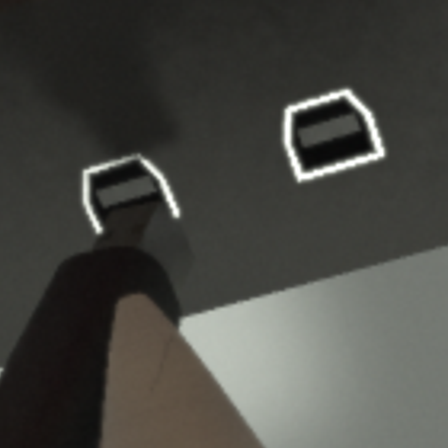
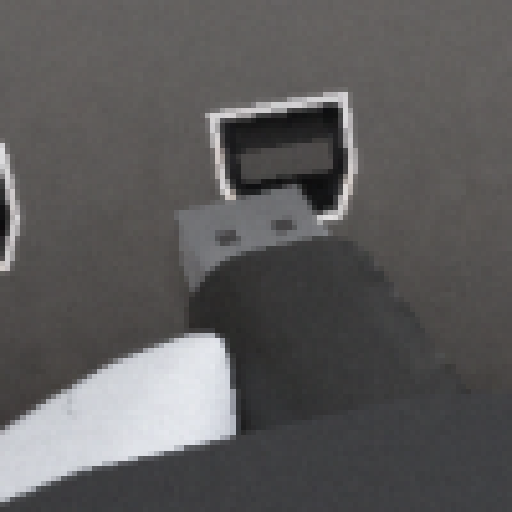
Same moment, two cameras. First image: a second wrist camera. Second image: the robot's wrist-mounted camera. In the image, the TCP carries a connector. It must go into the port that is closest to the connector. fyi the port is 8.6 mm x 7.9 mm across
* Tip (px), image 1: (148, 234)
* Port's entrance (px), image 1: (125, 195)
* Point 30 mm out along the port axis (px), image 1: (104, 358)
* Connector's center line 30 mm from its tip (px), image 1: (67, 406)
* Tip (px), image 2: (242, 249)
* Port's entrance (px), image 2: (286, 164)
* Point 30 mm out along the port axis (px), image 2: (326, 328)
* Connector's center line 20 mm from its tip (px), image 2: (324, 390)
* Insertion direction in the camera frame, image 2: [-0.11, -0.44, 0.89]
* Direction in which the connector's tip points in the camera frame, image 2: [-0.28, -0.48, 0.83]
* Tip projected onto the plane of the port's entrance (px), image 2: (233, 190)
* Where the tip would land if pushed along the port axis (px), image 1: (154, 175)
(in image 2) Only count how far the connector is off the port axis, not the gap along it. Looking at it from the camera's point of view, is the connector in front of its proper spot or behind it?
behind
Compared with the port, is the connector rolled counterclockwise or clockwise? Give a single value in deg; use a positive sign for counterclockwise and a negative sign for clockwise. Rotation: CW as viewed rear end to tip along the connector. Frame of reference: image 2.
+0.2
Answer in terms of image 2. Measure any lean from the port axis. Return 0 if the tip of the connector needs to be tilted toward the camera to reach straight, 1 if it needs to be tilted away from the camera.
1
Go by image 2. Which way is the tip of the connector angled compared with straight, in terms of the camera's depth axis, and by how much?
Toward the camera, 5.5°
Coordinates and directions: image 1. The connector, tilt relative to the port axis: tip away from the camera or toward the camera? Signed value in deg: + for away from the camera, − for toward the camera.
+0.3
